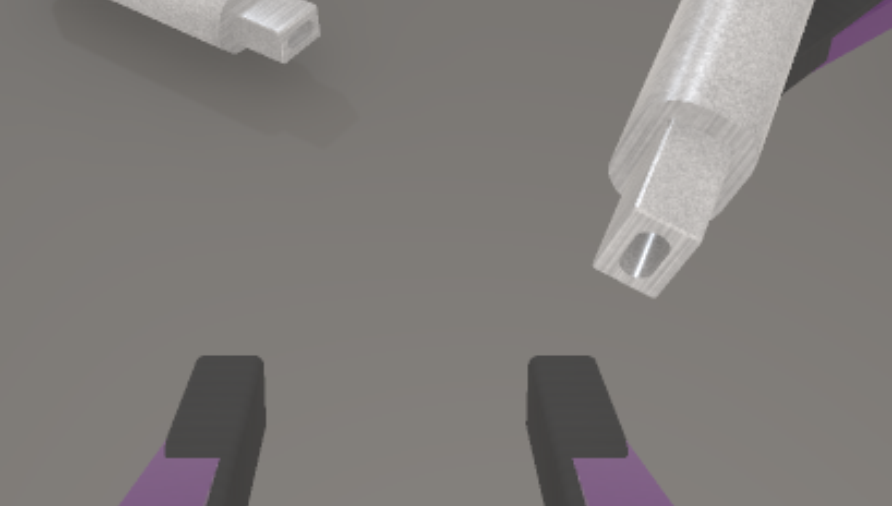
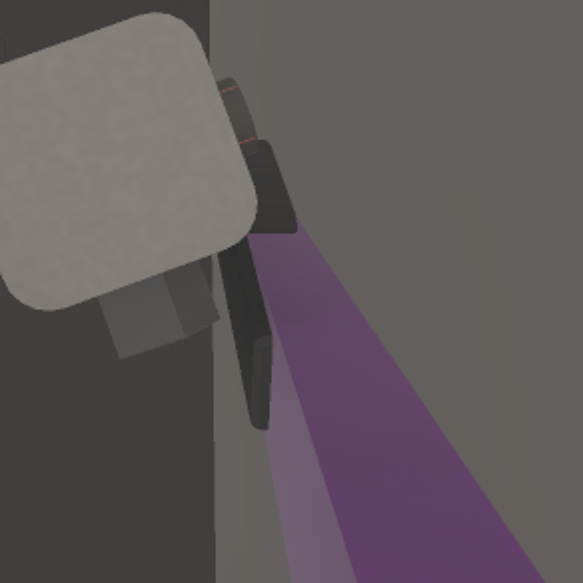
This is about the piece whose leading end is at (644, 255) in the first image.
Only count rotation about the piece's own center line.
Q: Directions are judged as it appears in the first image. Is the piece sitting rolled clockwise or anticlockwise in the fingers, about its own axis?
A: clockwise
